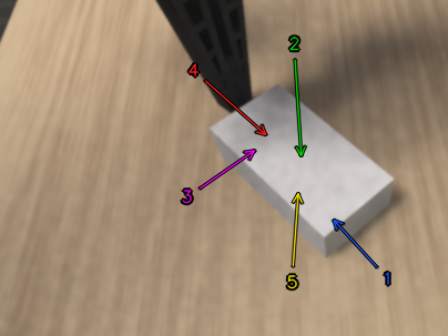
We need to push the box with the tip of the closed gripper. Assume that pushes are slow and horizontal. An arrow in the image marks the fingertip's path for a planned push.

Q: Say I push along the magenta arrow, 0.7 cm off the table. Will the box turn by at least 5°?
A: Yes
